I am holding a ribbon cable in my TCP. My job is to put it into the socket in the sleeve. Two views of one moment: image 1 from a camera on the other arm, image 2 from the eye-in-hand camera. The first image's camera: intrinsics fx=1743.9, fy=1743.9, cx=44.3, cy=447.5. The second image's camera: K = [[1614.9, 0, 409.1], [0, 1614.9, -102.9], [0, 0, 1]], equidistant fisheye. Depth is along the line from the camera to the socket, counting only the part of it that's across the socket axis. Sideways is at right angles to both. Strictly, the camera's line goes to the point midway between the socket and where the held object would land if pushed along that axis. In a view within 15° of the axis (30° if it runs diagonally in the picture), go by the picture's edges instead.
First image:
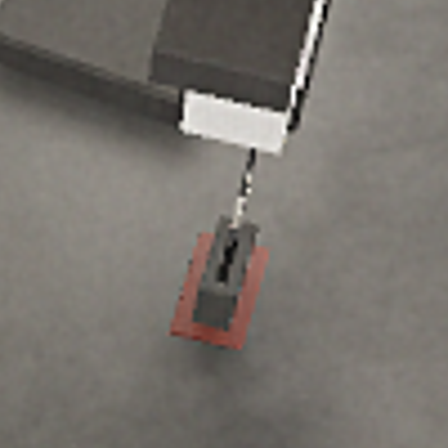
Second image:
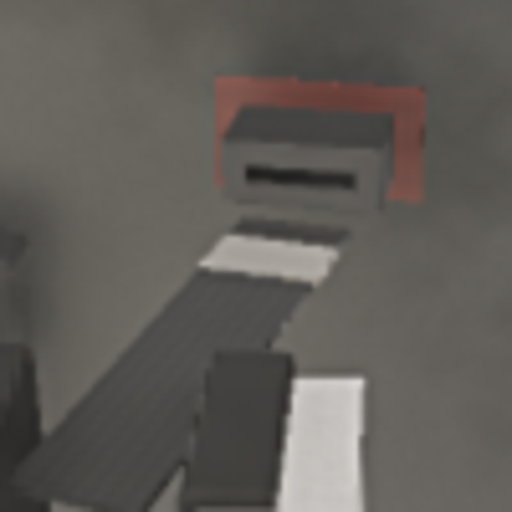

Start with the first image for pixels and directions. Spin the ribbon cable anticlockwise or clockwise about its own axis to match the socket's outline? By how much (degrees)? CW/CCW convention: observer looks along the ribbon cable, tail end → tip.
Clockwise, 1 degree
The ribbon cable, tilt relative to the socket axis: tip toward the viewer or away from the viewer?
Toward
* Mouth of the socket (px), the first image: x=229, y=255
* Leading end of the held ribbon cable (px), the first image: x=235, y=224
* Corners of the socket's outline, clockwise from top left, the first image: x=231, y=229, x=241, y=231, x=226, y=282, x=216, y=280
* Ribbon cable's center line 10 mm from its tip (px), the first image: x=246, y=178
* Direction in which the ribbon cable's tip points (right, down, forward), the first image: [-0.08, 0.59, 0.80]
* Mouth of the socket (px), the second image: x=300, y=178
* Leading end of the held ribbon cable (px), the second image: x=296, y=227
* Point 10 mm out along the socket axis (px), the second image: x=281, y=223
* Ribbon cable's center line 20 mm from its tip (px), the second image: x=211, y=332
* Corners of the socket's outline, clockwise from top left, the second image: x=245, y=166, x=356, y=174, x=355, y=190, x=246, y=182
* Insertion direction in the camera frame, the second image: [0.11, -0.23, 0.97]
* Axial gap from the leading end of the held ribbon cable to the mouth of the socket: 11 mm
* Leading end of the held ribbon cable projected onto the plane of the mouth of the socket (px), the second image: x=316, y=179
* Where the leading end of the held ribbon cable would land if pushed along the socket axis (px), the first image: x=227, y=263
